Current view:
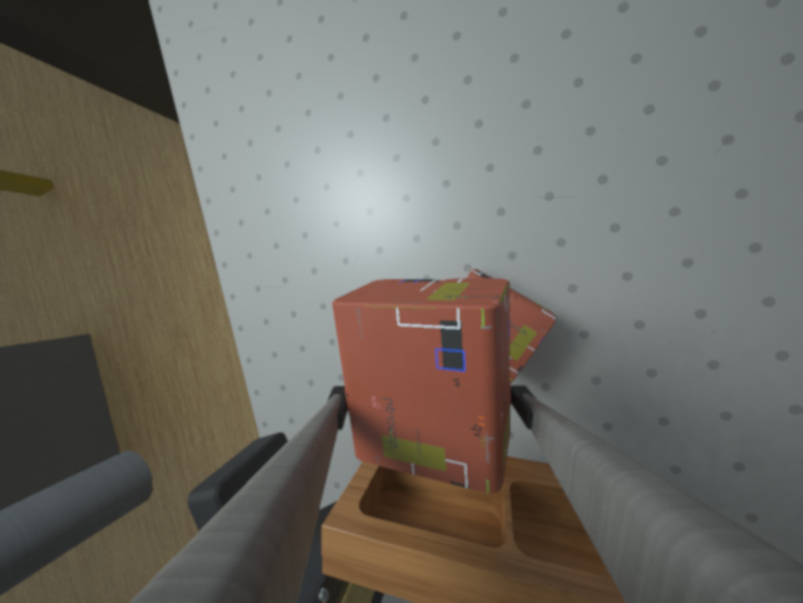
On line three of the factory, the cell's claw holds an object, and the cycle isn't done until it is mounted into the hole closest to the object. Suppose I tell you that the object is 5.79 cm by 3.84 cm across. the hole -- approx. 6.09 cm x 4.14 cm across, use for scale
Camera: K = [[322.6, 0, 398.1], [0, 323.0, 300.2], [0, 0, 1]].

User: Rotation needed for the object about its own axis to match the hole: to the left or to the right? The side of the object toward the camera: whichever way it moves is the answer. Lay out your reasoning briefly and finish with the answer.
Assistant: Across its leading end, its midline runs from x=374, y=430 to x=505, y=457
Matched to the hole, that would run from x=370, y=435 to x=505, y=450
So it's rolled about 8° to the left
Final answer: Right
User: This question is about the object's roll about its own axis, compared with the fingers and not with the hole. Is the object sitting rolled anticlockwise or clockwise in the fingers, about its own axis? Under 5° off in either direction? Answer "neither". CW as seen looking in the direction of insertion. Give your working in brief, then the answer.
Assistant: Across its leading end, its midline runs from x=374, y=430 to x=505, y=457
Square in the fingers, that would run from x=366, y=448 to x=501, y=436
So it's rolled about 24° clockwise
Final answer: Clockwise
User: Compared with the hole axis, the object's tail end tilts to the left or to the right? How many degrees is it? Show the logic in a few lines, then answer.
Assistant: Leading end at x=434, y=442
50 mm back along its center line: x=425, y=329
If it were straight, that would be at x=438, y=324
The difference has a component of 12.7 px to the left
At about 2.62 px/mm, that's 12.7 / 2.62 = 4.8 mm
Its tail end leans asin(4.8 / 50) = 6° that way, so its leading end points to the right
Final answer: Left, 6°
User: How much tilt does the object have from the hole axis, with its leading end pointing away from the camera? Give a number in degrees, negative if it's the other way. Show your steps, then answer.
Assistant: Leading end at x=434, y=442
50 mm back along its center line: x=425, y=329
If it were straight, that would be at x=438, y=324
The difference has a component of 3.8 px nearer to the camera
At about 0.59 px/mm, that's 3.8 / 0.59 = 6.4 mm
Its tail end leans asin(6.4 / 50) = 7° that way, so its leading end points further from the camera
Final answer: 7
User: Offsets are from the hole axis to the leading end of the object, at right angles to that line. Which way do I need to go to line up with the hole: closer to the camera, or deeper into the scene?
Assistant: Deeper into the scene.
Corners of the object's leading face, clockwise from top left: x=391, y=407, x=509, y=427, x=499, y=496, x=353, y=459
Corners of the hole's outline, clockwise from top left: x=384, y=453, x=503, y=477, x=507, y=551, x=353, y=512
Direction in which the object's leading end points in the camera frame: [0.09, 0.96, 0.26]
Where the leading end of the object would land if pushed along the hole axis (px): x=431, y=505
